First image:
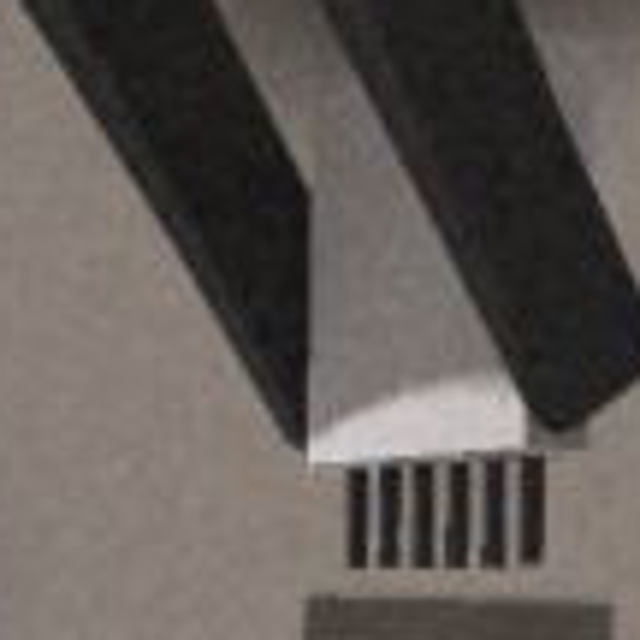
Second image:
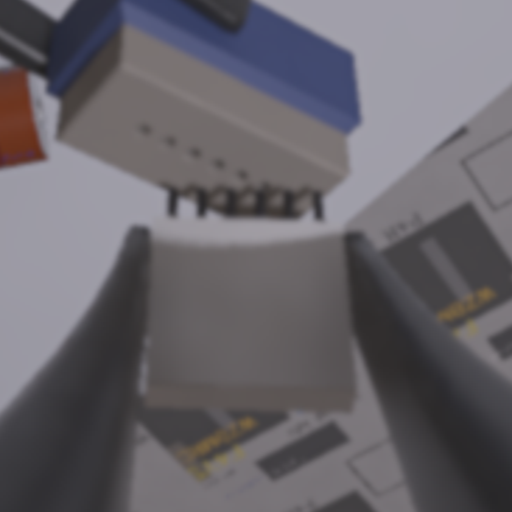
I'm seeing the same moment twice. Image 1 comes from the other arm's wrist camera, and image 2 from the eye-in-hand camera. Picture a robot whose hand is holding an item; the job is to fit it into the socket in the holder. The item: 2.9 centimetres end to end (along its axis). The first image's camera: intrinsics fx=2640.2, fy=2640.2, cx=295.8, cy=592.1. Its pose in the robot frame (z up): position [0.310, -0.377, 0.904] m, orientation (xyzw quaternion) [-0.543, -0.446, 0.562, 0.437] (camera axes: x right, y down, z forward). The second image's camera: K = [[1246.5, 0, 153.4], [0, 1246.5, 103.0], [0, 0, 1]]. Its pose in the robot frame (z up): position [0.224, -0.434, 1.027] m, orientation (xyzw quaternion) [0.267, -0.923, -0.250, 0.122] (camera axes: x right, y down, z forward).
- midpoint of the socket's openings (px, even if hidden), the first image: [442, 598]
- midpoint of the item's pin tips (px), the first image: [439, 568]
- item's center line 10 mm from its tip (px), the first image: [442, 397]
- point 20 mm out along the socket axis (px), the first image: [450, 243]
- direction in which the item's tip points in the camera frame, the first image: [-0.02, 1.00, -0.01]
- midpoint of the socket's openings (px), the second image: [203, 160]
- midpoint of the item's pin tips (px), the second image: [245, 191]
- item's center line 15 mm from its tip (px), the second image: [247, 289]
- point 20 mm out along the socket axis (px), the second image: [202, 293]
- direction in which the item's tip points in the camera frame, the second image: [0.04, -0.69, 0.73]
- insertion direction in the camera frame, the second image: [0.03, -0.70, 0.72]
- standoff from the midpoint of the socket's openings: 1.9 mm
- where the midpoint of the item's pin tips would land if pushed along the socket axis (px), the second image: [244, 180]
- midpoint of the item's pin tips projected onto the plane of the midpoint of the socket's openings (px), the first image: [439, 600]

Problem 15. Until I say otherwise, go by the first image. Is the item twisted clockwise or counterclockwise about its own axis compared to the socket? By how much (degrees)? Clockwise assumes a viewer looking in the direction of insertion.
33° counterclockwise

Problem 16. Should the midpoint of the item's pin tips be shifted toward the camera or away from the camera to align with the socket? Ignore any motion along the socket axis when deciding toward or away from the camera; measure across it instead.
toward

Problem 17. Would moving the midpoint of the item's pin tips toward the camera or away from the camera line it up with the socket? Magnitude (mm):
6.1 mm toward

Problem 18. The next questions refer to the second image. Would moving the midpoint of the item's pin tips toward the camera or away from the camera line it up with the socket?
toward

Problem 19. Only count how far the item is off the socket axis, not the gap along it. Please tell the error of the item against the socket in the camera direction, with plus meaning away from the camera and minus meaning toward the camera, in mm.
+3.6 mm
